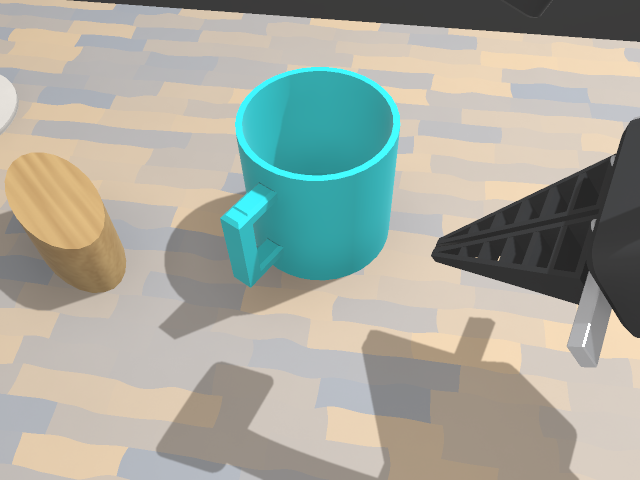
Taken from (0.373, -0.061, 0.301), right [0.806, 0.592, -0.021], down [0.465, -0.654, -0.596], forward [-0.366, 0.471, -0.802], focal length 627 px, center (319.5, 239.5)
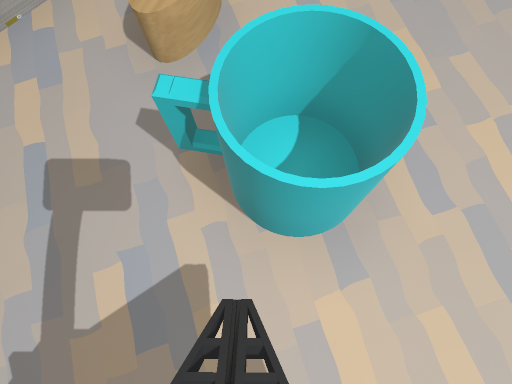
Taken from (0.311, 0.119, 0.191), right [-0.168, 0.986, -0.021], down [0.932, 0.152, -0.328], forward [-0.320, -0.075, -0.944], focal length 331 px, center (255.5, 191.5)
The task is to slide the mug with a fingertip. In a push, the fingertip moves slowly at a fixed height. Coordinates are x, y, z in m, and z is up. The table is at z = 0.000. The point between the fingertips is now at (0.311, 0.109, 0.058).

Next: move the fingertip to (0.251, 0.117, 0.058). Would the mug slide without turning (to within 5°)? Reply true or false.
true

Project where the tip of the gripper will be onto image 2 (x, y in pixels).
(280, 163)

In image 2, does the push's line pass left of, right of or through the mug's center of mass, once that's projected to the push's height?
Through it

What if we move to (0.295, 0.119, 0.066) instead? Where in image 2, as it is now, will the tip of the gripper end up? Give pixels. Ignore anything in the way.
(269, 262)

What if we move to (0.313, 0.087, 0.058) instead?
(182, 297)

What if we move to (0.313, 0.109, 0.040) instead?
(239, 306)
